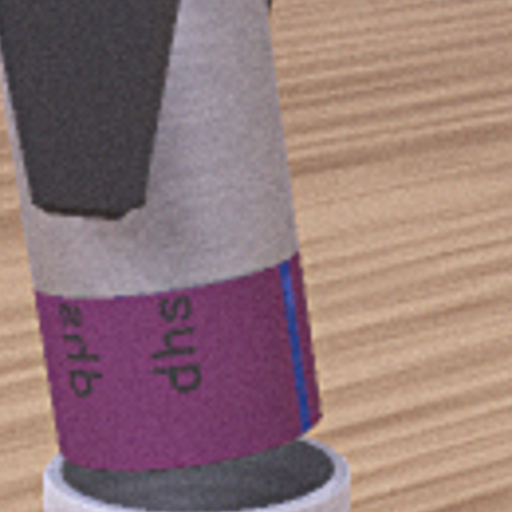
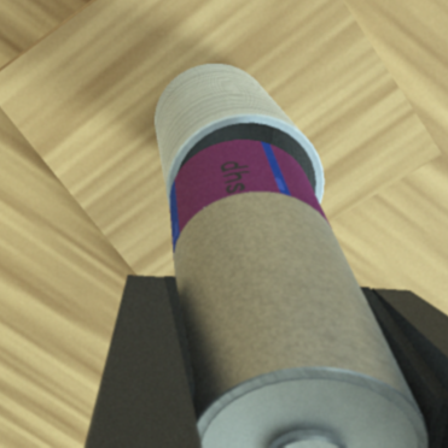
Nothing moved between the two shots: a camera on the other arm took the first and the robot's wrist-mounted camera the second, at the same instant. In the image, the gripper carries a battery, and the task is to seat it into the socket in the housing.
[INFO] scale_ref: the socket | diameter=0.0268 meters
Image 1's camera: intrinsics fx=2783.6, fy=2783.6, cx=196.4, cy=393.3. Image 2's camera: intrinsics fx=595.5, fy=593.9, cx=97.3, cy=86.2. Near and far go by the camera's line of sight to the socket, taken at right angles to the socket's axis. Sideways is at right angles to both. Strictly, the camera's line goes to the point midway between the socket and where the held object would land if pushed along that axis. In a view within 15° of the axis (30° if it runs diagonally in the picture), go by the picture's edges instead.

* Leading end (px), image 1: (191, 435)
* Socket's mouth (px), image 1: (197, 467)
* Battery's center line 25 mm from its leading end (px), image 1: (154, 184)
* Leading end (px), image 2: (238, 199)
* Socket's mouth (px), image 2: (245, 188)
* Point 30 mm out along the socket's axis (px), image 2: (287, 277)
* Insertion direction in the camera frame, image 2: [0.04, -0.26, 0.97]
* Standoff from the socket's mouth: 2.8 mm
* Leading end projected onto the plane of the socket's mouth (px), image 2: (236, 193)
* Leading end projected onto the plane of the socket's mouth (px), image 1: (191, 461)
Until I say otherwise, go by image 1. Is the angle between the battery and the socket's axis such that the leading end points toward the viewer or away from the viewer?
Toward
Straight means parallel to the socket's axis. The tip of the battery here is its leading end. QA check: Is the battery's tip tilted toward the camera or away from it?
The tip is tilted 4° toward the camera.
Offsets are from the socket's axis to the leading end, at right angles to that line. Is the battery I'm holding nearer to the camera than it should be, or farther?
It's farther than it should be.
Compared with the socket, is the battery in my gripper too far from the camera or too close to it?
It's too far from the camera.
